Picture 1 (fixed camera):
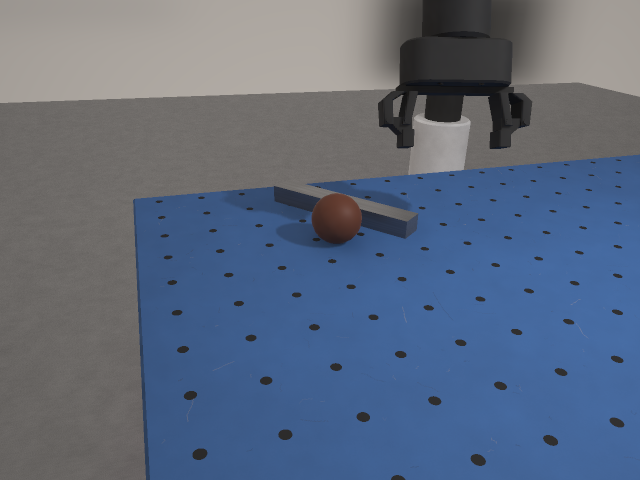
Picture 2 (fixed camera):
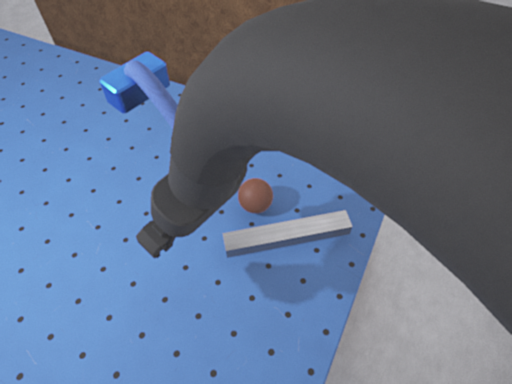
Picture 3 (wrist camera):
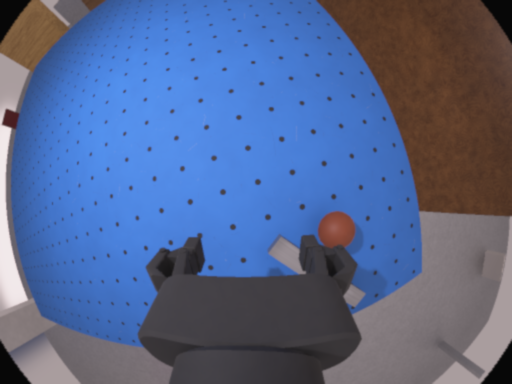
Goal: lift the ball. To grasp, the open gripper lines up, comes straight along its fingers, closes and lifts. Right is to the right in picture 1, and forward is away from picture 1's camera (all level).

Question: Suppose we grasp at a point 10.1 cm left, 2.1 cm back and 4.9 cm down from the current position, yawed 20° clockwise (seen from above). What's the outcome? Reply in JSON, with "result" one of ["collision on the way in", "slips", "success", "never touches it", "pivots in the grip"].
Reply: {"result": "slips"}
